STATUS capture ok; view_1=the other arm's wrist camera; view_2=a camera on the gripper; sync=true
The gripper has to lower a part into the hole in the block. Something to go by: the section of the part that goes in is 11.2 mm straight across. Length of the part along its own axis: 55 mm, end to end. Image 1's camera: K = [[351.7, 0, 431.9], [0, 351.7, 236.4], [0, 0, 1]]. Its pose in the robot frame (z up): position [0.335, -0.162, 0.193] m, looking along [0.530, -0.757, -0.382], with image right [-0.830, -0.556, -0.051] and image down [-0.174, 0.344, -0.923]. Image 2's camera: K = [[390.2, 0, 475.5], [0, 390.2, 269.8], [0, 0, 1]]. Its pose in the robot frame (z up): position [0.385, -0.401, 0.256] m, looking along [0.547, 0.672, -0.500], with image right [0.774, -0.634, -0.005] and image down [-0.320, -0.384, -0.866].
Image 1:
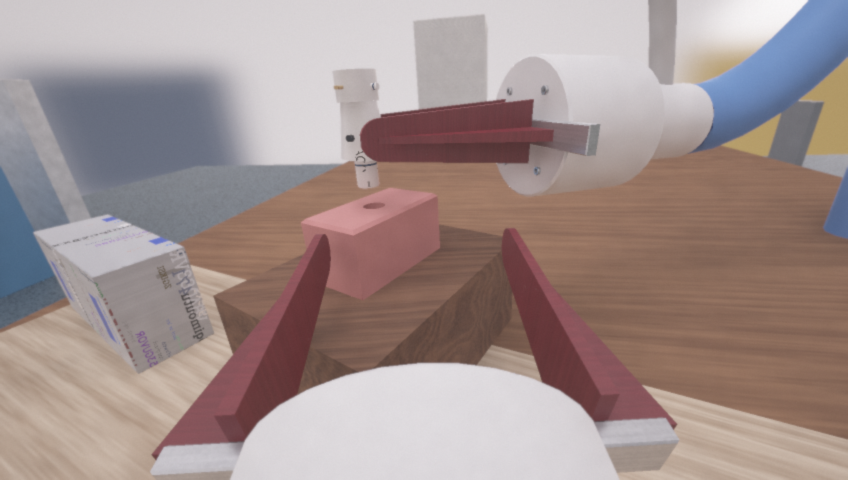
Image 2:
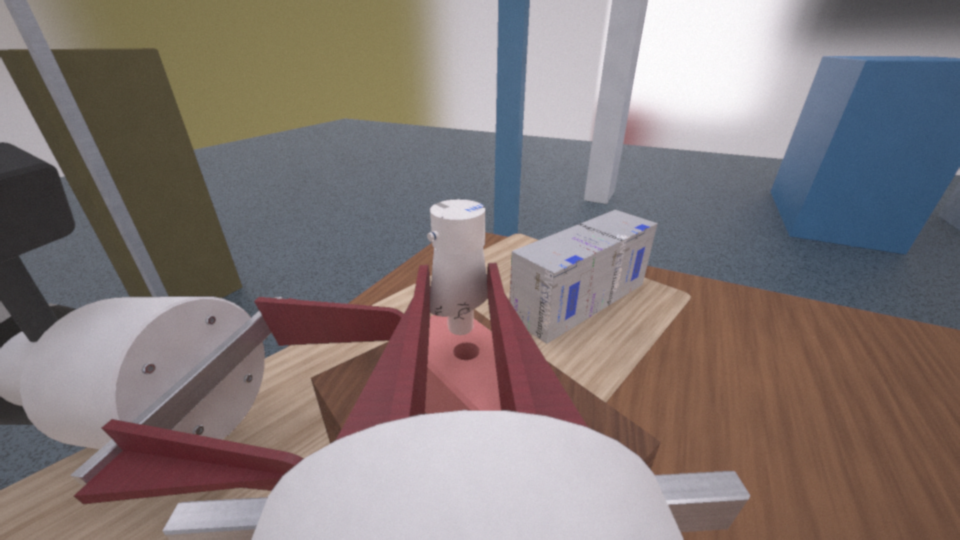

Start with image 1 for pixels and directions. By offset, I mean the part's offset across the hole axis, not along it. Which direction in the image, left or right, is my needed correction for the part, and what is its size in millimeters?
Right, 1.5 mm
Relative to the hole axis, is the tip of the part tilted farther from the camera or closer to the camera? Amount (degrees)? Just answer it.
0°
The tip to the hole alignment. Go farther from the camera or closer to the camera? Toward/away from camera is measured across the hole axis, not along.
farther
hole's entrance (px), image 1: (374, 205)
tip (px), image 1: (368, 185)
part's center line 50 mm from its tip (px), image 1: (355, 81)
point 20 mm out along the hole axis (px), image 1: (369, 169)
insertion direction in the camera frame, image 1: [0.05, 0.92, 0.38]
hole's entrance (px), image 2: (466, 351)
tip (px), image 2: (460, 327)
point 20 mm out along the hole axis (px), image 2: (465, 314)
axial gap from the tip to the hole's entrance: 11.9 mm
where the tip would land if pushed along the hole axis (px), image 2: (461, 348)
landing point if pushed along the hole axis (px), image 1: (371, 207)
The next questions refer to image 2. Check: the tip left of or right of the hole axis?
left
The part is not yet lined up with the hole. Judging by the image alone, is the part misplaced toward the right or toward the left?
Toward the left
